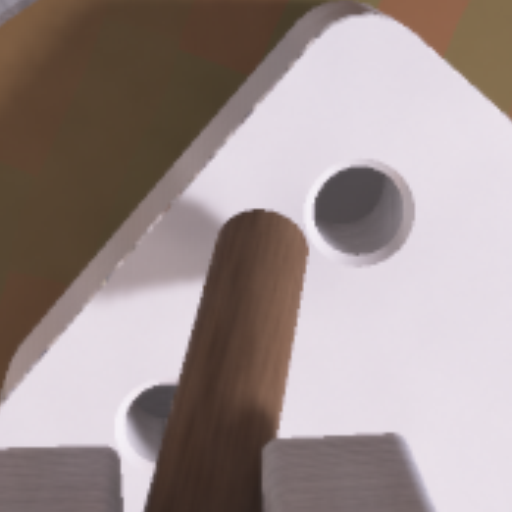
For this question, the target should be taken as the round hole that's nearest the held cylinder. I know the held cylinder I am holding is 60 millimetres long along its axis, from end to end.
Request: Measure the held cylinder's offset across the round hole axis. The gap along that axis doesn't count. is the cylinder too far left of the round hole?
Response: yes
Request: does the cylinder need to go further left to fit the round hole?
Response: no
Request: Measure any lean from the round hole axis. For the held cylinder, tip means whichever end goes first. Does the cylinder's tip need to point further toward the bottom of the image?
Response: Yes
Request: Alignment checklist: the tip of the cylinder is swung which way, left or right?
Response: right
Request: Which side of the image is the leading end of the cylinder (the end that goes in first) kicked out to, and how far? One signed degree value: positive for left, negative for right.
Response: -10°
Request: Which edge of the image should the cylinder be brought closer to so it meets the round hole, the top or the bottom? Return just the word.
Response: top
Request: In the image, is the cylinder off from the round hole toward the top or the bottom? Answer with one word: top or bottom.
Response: bottom
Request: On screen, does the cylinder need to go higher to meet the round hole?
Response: Yes
